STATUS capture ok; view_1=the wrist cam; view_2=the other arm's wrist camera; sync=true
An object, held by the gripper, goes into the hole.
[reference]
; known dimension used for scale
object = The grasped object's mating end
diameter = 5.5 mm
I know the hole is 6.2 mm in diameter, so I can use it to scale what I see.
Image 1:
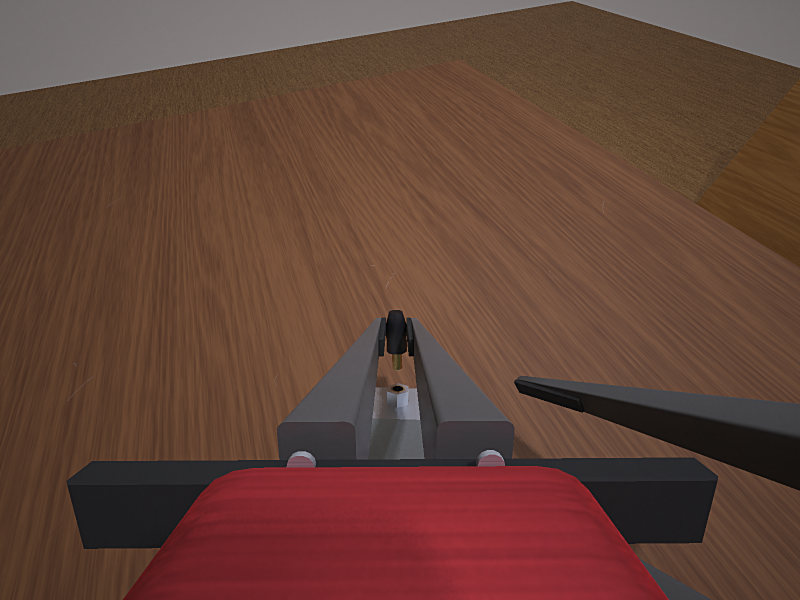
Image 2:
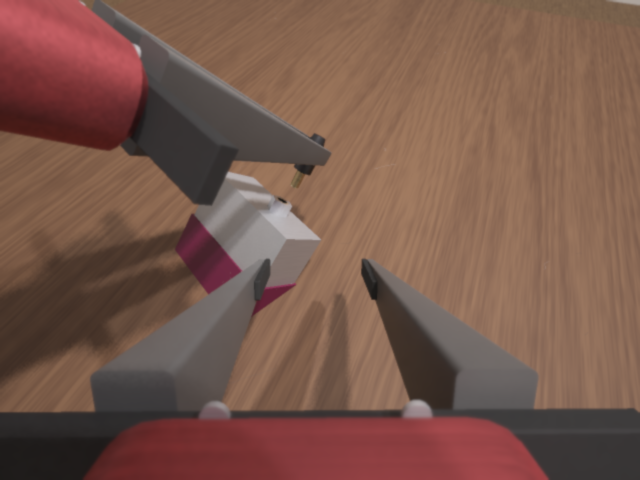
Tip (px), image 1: (397, 368)
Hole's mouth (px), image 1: (397, 388)
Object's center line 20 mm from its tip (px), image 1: (396, 335)
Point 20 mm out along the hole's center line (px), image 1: (397, 354)
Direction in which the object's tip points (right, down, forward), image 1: [0.03, 0.97, 0.24]
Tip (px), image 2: (293, 186)
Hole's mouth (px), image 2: (282, 200)
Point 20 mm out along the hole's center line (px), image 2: (298, 171)
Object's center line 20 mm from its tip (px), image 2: (309, 156)
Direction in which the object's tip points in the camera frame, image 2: [-0.47, 0.81, 0.34]
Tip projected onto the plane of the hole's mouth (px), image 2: (285, 201)
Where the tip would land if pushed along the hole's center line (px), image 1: (397, 385)

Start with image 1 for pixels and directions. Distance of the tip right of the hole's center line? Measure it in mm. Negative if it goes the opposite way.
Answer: -0.2

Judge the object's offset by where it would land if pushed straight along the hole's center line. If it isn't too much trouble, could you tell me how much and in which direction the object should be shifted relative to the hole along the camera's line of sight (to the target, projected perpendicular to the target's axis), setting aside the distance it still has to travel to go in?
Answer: 3.5 mm toward the camera

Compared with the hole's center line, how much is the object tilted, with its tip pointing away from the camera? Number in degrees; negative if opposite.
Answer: 1

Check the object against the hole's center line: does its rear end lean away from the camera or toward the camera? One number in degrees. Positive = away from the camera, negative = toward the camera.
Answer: -1

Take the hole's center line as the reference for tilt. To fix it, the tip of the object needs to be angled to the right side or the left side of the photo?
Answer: It needs to be angled to the left side.
